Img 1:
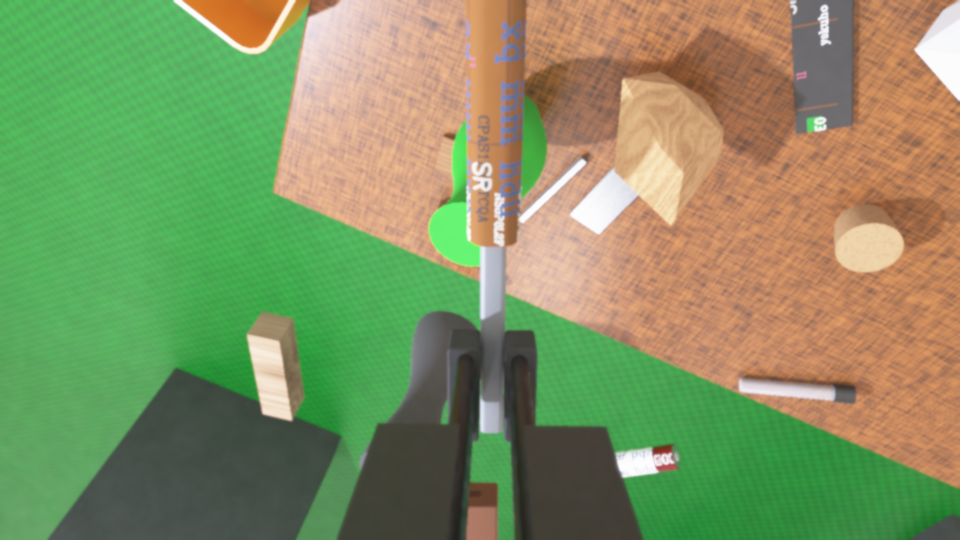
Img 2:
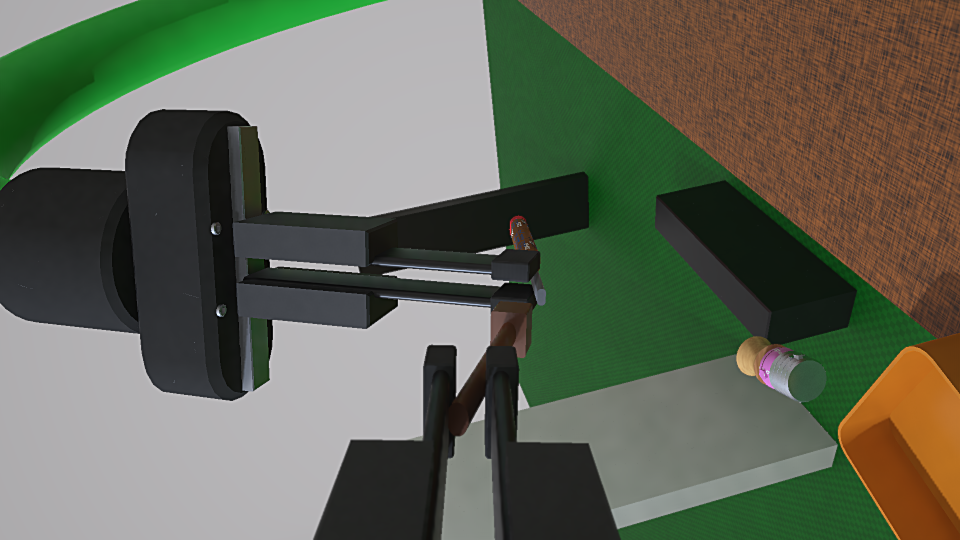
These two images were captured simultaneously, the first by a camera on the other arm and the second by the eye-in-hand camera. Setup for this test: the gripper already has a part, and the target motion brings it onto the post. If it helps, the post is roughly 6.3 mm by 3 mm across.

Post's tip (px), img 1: x=491, y=429
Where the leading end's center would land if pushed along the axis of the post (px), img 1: x=470, y=454
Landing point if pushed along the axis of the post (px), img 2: x=513, y=311
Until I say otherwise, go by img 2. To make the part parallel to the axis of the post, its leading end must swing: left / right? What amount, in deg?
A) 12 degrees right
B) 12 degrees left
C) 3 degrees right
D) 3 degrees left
B
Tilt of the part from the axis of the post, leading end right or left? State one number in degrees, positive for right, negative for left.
12
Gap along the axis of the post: 14.2 mm
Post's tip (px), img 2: x=541, y=297
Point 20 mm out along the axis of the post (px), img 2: x=546, y=312
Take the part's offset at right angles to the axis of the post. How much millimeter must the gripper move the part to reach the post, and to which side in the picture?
11.2 mm to the right
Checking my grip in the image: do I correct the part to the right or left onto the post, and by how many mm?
Right, 11.2 mm
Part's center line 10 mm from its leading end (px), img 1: x=471, y=525
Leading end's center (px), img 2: x=515, y=323
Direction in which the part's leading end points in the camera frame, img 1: [-0.01, -0.96, -0.28]
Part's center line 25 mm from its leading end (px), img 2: x=501, y=345
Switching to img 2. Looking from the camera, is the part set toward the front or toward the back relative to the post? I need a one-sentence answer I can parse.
It is set toward the back.
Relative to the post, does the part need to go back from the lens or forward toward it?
Forward toward the lens, 2.6 mm.
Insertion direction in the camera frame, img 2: [0.00, -0.22, 0.97]
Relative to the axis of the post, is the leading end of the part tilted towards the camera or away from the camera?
Away
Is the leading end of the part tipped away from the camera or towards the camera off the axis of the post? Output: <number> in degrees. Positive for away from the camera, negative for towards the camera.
4
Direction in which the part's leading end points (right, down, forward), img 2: [0.21, -0.20, 0.96]
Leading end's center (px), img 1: x=470, y=493
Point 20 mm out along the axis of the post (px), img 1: x=490, y=482
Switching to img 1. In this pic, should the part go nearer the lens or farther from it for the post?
Farther
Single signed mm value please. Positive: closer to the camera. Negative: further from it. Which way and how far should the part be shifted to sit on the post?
-10.0
